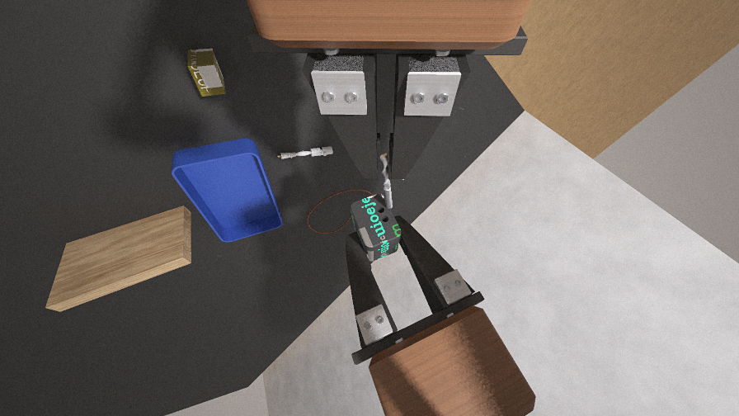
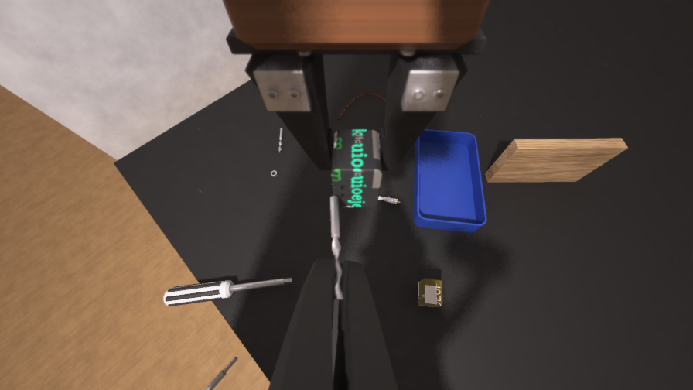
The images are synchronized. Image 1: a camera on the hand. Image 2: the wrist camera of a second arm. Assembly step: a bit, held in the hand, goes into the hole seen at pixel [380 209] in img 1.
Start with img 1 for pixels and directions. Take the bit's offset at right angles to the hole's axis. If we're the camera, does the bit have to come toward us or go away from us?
toward us
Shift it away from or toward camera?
Toward
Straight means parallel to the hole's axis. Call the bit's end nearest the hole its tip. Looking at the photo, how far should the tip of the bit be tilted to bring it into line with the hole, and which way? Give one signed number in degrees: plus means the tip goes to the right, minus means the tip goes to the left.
-6°
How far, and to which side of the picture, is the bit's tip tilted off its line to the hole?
6° to the right
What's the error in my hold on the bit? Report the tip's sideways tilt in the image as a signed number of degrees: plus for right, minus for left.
6°
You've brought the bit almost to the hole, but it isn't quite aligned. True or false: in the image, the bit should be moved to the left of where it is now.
True
